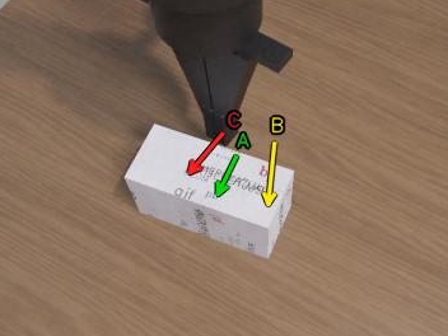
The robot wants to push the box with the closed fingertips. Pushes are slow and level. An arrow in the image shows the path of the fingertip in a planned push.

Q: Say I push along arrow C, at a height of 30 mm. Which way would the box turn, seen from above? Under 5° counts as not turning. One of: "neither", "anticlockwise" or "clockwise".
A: anticlockwise
